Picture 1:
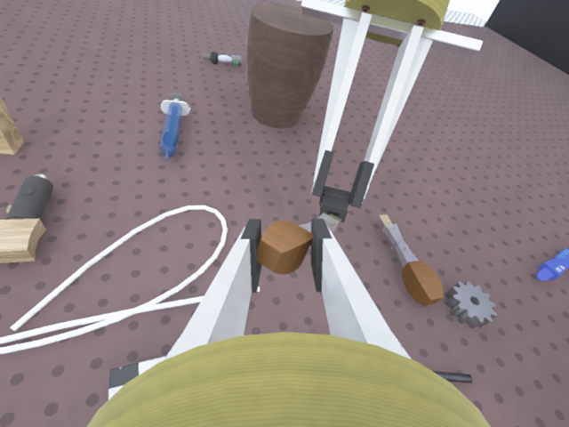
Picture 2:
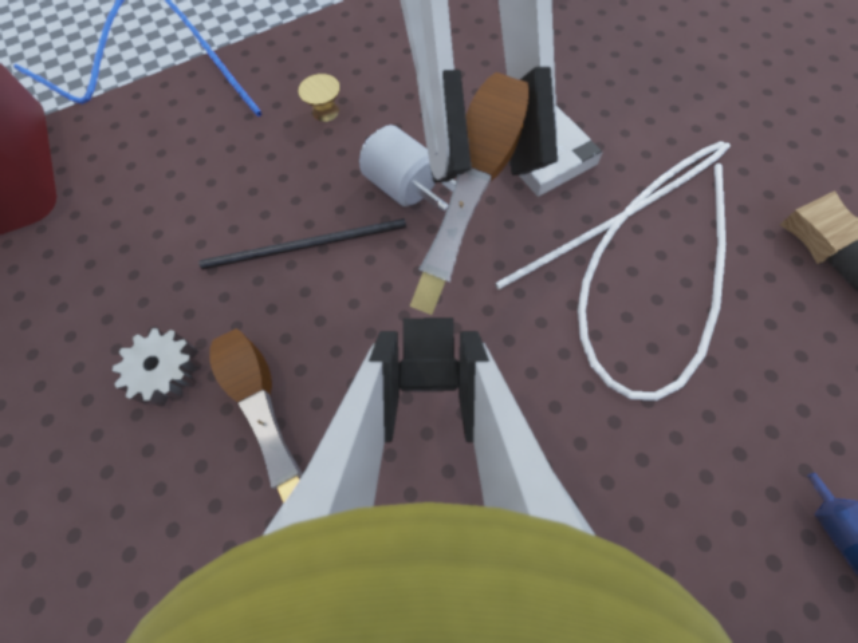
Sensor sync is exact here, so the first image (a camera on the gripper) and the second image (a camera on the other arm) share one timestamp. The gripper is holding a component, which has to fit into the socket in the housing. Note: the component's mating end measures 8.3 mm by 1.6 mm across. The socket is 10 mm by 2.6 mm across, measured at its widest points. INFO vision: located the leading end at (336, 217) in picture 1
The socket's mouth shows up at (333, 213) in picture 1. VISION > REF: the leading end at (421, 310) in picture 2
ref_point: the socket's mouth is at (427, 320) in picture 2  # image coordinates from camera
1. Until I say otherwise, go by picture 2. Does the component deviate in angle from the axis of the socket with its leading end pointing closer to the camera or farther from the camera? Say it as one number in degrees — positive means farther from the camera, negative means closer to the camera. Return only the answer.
17
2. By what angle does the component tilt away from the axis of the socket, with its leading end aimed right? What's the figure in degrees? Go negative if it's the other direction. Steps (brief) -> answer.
Leading end at (421, 310)
50 mm back along its center line: (474, 174)
If it were straight, that would be at (418, 179)
The difference has a component of 54.1 px right
At about 2.81 px/mm, that's 54.1 / 2.81 = 19.3 mm
Its rear end leans asin(19.3 / 50) = 23° that way, so its leading end points left
Answer: -23
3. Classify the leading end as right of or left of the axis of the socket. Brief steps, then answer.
Leading end at (421, 310), socket at (427, 320)
Gap along the axis ≈ 3.7 mm
Pushed straight in, it lands at (421, 320)
Its miss has a component of 6.5 px left
Scale that way ≈ 2.89 px/mm
Offset = 6.5 / 2.89 = 2.2 mm
Answer: left
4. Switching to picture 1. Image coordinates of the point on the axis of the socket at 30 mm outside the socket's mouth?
(329, 242)
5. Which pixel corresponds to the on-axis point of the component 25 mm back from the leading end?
(320, 226)
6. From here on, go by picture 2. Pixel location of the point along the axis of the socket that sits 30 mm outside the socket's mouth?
(426, 239)
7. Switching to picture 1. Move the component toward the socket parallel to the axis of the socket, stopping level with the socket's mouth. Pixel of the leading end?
(336, 214)
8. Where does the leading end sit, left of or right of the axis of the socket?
right
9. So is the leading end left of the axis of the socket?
no
